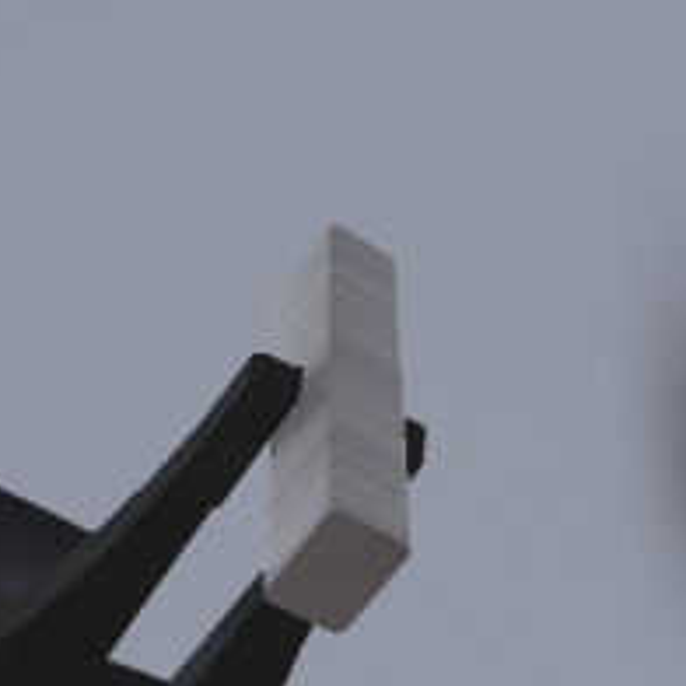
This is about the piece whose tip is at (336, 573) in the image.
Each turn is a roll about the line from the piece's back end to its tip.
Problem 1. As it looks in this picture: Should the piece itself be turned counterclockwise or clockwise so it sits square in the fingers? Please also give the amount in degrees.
Counterclockwise, 6°
